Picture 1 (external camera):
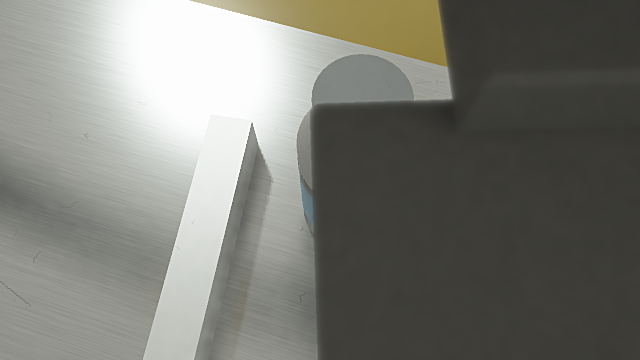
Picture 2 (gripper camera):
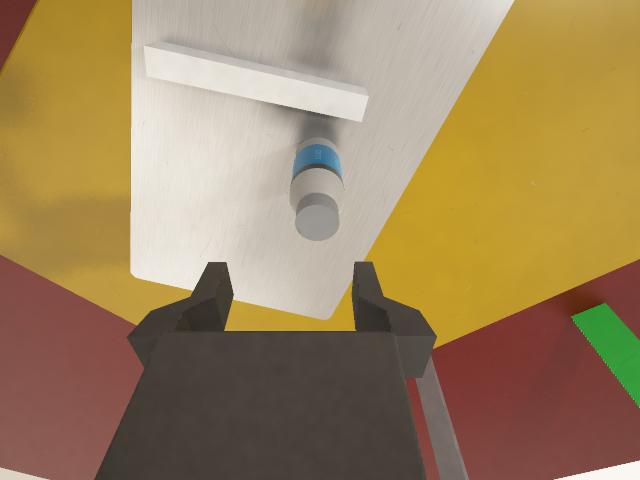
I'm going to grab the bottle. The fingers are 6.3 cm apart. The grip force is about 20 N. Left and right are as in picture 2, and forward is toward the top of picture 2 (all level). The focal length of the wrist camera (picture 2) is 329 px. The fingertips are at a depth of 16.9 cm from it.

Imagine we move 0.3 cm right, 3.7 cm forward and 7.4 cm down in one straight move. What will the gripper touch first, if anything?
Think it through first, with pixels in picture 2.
Path of the gripper's tip: (291, 279) to (301, 153)
Height above the table: 14.5 cm to 7.1 cm
Nothing is in the way.
Answer: Nothing
